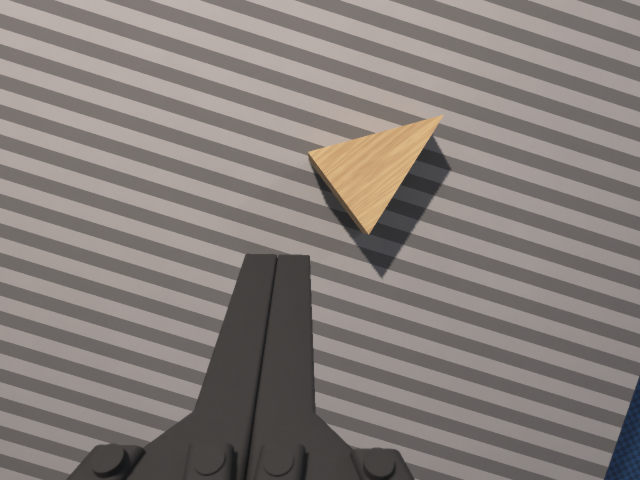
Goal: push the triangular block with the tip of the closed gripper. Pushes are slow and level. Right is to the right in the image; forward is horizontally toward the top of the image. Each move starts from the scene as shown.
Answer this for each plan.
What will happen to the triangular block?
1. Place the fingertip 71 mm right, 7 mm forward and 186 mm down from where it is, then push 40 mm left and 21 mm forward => It slides, and turns clockwise by about 35° (seen from above).
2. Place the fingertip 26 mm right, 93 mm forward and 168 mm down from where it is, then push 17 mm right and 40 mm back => It slides, and turns counterclockwise by about 30° (seen from above).
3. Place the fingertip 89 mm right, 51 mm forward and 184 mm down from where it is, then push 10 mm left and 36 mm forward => It slides, and turns counterclockwise by about 25° (seen from above).
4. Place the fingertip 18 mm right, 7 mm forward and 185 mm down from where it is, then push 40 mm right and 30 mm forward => It slides, and turns counterclockwise by about 40° (seen from above).
